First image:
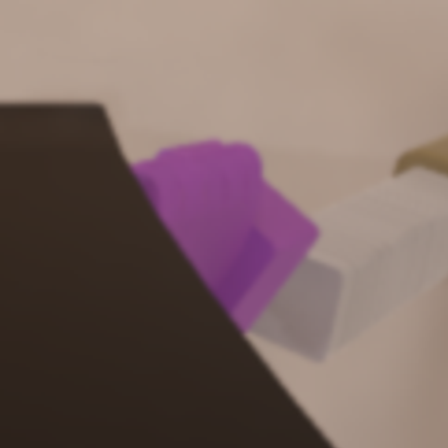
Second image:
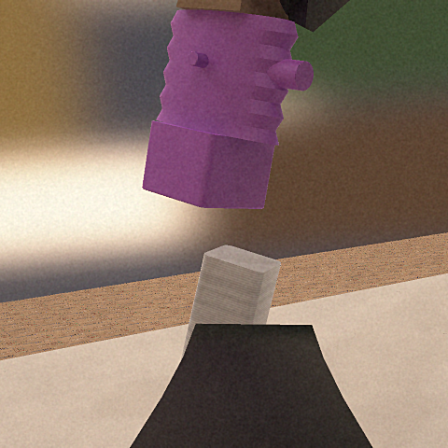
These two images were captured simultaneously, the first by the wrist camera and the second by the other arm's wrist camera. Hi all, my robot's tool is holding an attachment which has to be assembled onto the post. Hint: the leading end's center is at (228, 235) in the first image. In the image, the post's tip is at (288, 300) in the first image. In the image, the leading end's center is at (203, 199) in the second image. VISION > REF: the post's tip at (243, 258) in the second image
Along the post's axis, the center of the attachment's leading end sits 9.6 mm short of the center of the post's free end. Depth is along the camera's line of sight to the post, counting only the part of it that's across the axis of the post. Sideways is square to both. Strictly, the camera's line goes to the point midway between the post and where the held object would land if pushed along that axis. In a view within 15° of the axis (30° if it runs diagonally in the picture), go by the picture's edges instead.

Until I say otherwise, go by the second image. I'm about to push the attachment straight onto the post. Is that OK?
Not yet. Swing the attachment's tail end 3° right and 3° to the near side, pivoting on its leading end. Turn it 23° counterclockwise, as seen from its tail end. Move the attachment 9.7 mm right and 1.6 mm to the far side. Then guide it straight on.

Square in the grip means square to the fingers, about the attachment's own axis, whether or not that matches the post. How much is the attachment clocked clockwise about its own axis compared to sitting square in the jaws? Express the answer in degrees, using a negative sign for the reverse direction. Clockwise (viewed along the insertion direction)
23
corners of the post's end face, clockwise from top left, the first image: (253, 235), (345, 271), (325, 366), (235, 326)
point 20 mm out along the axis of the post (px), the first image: (207, 346)
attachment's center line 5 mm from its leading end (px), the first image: (209, 242)
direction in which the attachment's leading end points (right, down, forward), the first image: [0.58, 0.01, 0.82]
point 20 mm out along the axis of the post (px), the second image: (267, 154)
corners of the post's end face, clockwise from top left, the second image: (201, 253), (226, 244), (283, 262), (262, 273)
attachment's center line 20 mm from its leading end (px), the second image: (221, 89)
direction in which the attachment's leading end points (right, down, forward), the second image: [-0.17, 0.97, 0.16]
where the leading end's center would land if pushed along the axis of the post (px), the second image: (192, 248)
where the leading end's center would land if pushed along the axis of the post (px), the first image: (266, 219)

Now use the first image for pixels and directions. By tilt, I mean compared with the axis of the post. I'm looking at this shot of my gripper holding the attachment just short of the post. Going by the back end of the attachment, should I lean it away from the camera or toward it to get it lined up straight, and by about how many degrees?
Away from the camera, 4°

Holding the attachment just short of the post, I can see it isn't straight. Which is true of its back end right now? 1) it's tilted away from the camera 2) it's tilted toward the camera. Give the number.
2
